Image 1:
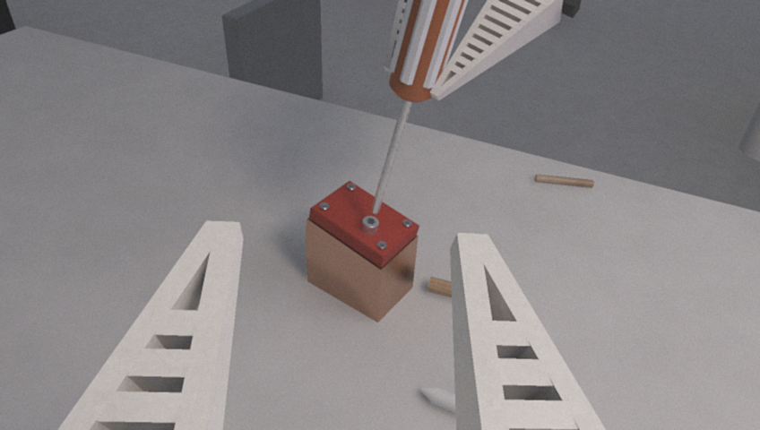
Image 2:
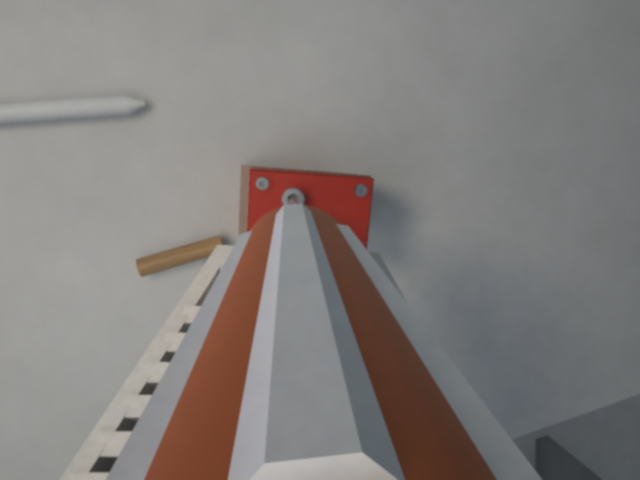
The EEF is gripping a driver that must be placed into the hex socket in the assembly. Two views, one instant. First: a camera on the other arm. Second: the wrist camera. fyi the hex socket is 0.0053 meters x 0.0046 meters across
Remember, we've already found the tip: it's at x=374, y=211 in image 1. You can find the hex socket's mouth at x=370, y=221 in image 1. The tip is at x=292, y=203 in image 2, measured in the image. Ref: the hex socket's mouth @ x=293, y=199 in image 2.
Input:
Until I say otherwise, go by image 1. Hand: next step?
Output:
Swing the driver's rear end 2.4° left, pivoting on its tip. Shift the driver 0.001 m left and 0.001 m toward the camera. Then push it straight in.
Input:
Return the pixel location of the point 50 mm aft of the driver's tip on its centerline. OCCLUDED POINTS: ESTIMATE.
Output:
x=397, y=136
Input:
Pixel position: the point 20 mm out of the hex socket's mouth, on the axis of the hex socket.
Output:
x=377, y=194
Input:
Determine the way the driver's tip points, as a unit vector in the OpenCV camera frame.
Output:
[-0.22, 0.72, 0.66]
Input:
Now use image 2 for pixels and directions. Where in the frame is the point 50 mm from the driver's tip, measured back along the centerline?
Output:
x=294, y=230
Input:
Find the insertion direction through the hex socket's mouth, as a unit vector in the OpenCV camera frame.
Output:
[-0.11, -0.19, 0.98]
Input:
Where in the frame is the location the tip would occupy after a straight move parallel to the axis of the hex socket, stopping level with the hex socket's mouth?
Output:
x=292, y=202
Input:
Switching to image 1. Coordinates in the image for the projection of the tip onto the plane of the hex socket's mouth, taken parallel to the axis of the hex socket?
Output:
x=372, y=220
